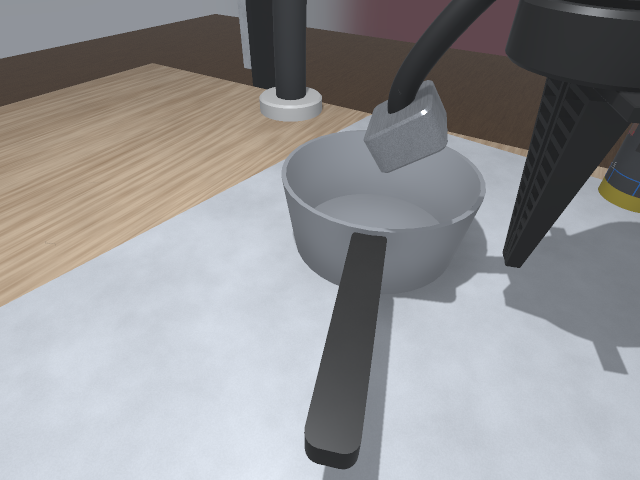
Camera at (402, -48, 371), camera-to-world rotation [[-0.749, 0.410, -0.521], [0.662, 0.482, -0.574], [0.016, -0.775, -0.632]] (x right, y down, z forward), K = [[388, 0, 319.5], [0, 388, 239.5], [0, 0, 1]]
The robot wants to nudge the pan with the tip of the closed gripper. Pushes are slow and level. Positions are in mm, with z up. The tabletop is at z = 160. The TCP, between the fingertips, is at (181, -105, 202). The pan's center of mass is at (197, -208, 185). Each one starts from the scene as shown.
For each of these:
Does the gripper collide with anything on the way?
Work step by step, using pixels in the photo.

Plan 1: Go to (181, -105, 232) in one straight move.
Path of the gripper's tip: (511, 260) to (527, 223)
Height above the table: 42 mm to 72 mm
Nothing is in the way.
Answer: No

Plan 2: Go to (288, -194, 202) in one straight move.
Path of the gripper's tip: (511, 260) to (297, 261)
Height above the table: 42 mm to 42 mm
After 34 mm, a finger hits the pan at (458, 220).
Answer: Yes

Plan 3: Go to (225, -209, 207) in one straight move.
Path of the gripper's tip: (511, 260) to (350, 208)
Height above the table: 42 mm to 47 mm
After 24 mm, a finger hits the pan at (473, 210).
Answer: Yes

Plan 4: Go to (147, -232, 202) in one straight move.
Path of the gripper's tip: (511, 260) to (394, 170)
Height above the table: 42 mm to 42 mm
After 25 mm, a finger hits the pan at (481, 199).
Answer: Yes
